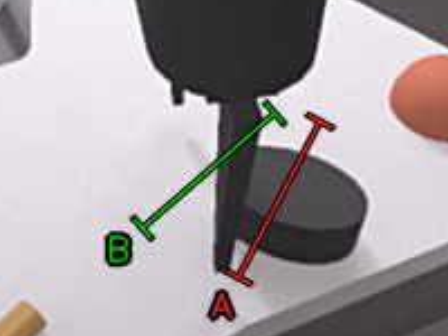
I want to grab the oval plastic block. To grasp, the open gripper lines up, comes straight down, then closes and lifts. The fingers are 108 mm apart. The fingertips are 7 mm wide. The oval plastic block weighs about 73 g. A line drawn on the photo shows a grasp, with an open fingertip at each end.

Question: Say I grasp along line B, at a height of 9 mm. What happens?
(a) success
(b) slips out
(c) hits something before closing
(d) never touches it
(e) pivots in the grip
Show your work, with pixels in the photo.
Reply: Open fingertips: [142, 228] and [274, 113]
Way in: clear.
Between the pads: nothing. They close 8 mm to the side of it.
Answer: d
